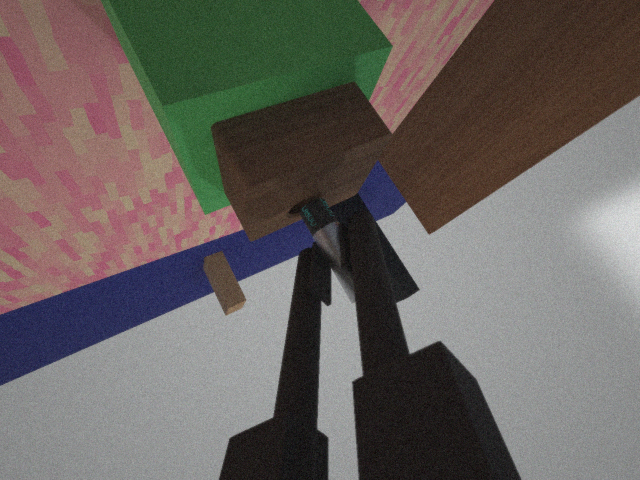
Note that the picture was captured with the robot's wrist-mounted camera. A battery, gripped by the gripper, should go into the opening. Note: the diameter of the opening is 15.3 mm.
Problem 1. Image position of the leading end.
(311, 206)
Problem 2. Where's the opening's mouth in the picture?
(303, 207)
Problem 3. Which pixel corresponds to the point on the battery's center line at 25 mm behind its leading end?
(337, 249)
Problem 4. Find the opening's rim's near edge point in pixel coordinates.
(300, 203)
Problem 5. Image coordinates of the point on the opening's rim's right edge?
(316, 199)
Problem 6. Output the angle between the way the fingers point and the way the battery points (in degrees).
52.8°
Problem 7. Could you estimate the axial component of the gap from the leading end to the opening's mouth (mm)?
1.6 mm
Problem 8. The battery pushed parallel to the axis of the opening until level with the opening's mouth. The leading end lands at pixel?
(310, 203)
